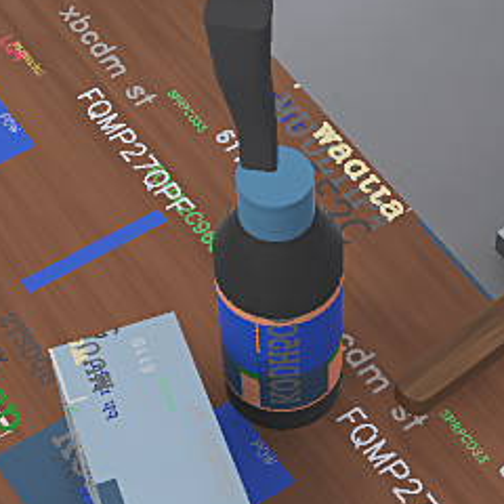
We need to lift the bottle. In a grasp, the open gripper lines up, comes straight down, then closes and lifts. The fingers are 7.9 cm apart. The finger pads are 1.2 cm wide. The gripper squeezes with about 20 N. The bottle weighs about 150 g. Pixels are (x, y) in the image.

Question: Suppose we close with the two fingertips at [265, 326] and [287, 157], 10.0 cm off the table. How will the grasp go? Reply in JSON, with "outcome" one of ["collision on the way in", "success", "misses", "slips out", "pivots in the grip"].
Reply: {"outcome": "success"}
